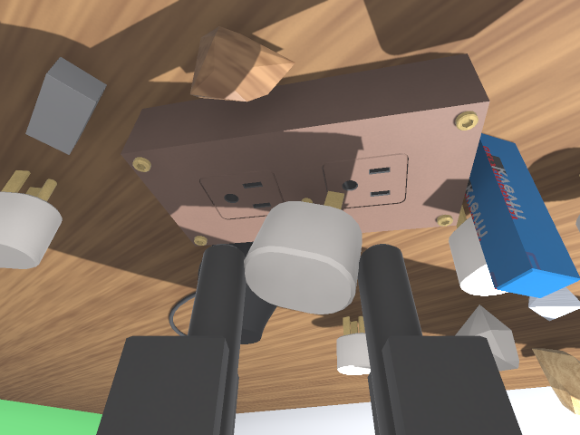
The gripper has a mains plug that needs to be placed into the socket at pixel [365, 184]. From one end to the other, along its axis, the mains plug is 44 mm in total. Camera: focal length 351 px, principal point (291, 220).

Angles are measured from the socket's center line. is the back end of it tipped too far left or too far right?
left

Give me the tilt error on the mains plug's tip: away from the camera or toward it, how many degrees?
Away from the camera, 18.5°

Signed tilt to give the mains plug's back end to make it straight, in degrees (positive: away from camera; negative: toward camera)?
+18.5°

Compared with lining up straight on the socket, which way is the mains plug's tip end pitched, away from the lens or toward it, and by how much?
Away from the lens, 18.5°

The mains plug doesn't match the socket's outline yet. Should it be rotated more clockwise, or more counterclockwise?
It should be rotated more counterclockwise.

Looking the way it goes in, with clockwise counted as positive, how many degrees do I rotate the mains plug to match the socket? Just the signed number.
-12.1

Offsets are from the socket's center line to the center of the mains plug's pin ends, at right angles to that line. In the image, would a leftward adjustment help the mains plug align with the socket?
No

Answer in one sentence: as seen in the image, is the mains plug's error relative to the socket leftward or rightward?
Its error is leftward.

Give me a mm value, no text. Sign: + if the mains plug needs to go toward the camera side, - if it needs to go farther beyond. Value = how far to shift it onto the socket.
8
